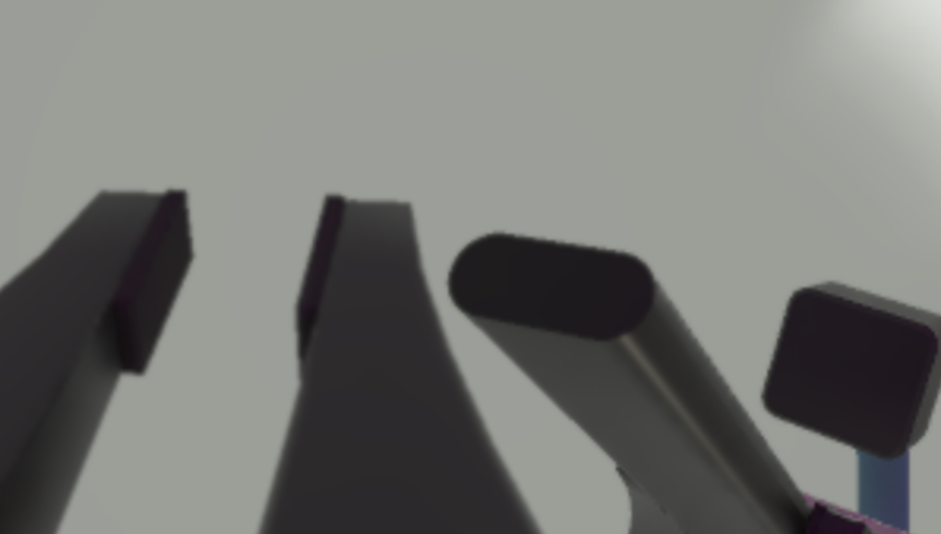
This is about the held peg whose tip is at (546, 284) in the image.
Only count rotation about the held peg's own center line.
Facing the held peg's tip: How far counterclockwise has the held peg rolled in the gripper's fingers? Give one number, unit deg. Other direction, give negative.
7
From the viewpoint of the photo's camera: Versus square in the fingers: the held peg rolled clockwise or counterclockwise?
Counterclockwise
